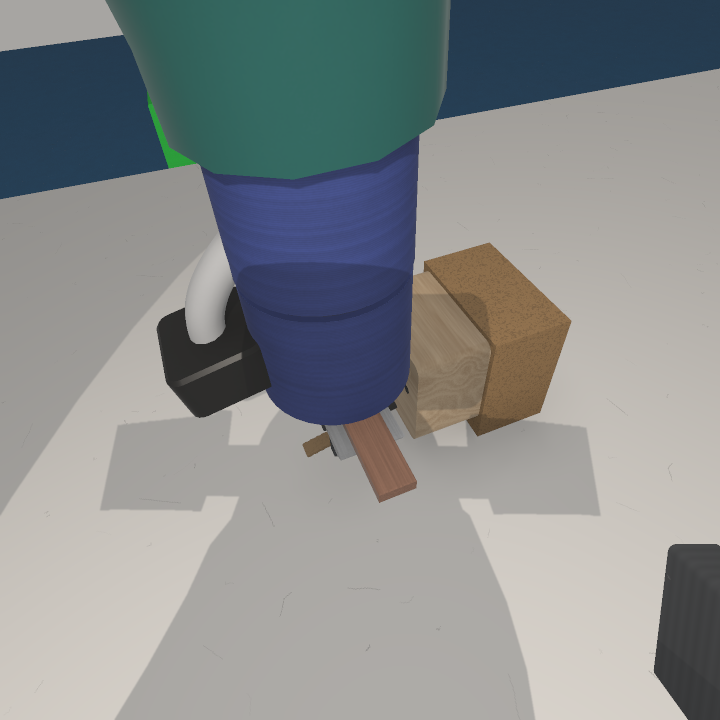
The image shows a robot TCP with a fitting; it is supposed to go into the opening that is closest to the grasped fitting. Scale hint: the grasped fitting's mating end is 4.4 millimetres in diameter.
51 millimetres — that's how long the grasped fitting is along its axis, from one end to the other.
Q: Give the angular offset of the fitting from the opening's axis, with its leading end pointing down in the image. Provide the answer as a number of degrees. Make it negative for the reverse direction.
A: -8.3
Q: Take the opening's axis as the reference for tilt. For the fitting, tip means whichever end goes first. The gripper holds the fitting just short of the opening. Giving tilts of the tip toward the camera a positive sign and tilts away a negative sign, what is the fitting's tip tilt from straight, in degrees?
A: +10.5°
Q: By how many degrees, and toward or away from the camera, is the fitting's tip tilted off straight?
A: 10.5 degrees, toward the camera.
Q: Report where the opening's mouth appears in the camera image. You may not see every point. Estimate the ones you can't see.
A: [406, 389]
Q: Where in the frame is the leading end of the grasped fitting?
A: [395, 403]
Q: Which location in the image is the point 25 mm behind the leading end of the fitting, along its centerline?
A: [351, 426]
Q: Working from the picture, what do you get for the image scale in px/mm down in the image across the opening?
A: 2.0
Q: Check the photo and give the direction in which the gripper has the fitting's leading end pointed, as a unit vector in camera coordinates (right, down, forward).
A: [0.89, -0.46, 0.06]
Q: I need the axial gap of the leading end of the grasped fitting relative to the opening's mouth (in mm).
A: 8.0
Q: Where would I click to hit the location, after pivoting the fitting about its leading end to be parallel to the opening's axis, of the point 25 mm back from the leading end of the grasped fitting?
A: [348, 420]
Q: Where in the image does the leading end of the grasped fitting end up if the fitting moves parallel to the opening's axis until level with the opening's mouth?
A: [409, 398]
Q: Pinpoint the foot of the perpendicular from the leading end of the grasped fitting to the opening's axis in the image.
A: [392, 394]
